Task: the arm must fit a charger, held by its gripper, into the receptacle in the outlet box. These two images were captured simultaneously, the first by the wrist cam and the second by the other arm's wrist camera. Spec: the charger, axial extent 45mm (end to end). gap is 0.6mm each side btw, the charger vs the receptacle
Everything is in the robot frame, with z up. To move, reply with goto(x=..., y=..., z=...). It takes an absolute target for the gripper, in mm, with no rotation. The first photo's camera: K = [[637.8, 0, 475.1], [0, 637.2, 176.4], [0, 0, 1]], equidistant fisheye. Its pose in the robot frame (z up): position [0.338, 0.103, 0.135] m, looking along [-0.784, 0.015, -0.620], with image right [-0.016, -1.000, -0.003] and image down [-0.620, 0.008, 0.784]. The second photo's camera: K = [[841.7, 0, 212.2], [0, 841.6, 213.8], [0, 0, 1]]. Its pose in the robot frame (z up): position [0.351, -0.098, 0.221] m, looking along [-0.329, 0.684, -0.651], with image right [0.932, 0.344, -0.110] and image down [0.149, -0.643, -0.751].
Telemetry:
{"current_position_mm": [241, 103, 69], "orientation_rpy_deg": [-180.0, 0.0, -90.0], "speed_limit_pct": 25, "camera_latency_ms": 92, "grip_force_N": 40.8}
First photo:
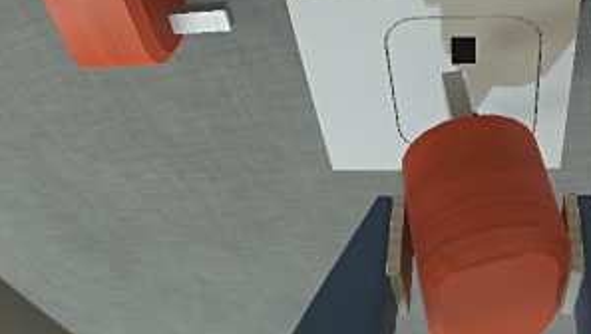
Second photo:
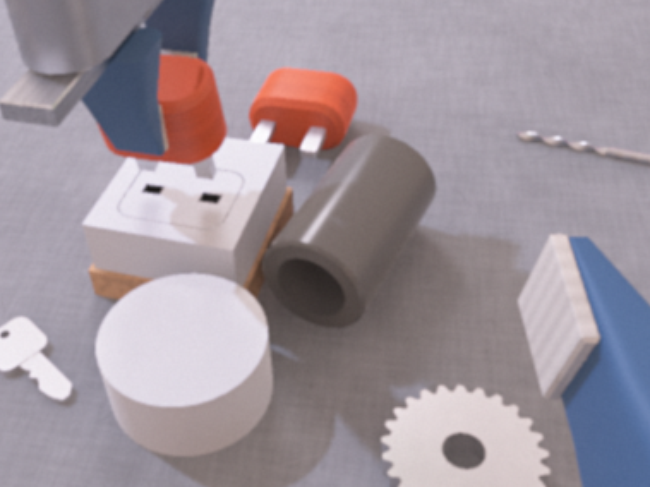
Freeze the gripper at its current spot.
goto(x=241, y=103, z=69)
